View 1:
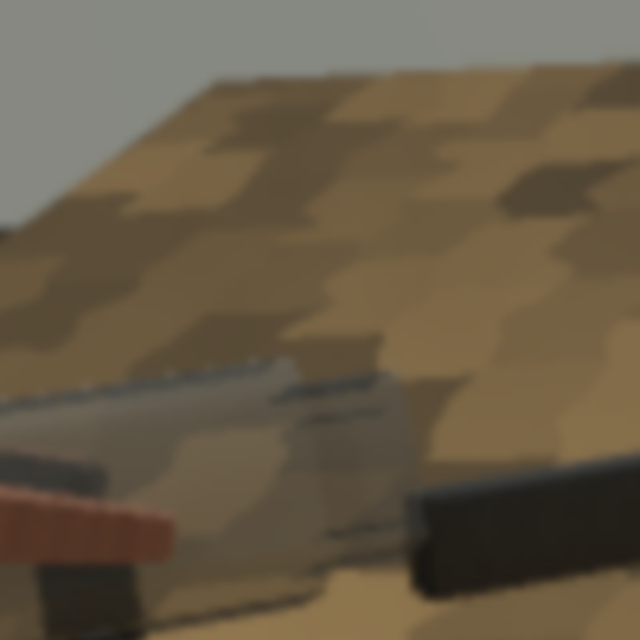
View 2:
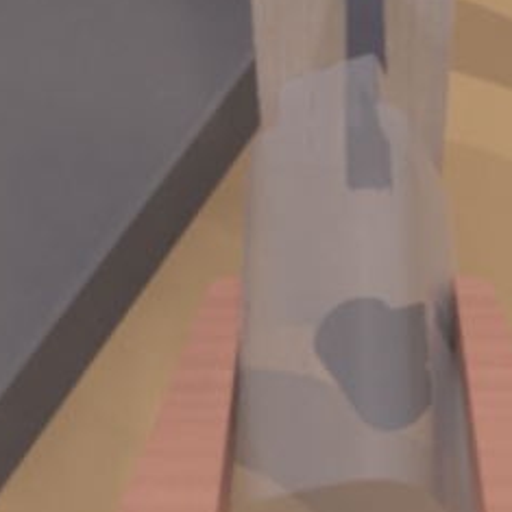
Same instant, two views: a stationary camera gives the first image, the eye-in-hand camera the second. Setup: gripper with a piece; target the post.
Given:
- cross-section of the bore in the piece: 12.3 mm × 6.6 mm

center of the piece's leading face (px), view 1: [398, 464]
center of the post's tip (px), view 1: [411, 548]
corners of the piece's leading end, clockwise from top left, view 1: [366, 390], [400, 367], [431, 542], [396, 561]
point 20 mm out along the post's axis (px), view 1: [227, 581]
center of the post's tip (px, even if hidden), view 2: [366, 166]
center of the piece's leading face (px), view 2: [351, 118]
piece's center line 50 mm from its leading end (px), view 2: [355, 451]
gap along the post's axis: 0.2 mm
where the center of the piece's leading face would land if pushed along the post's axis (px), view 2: [351, 117]
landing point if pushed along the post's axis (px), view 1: [400, 464]

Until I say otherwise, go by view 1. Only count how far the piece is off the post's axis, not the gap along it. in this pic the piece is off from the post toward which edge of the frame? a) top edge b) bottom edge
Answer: a

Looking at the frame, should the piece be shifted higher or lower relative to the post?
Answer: Lower

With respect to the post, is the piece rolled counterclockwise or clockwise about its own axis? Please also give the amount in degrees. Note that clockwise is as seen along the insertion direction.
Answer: counterclockwise, 21 deg

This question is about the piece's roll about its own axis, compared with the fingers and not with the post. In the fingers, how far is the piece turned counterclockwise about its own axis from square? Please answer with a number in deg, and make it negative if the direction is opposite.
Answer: 21

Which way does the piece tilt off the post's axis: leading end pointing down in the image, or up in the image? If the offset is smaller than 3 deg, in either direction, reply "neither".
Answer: neither

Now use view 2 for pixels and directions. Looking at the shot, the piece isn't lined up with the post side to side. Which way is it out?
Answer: Left
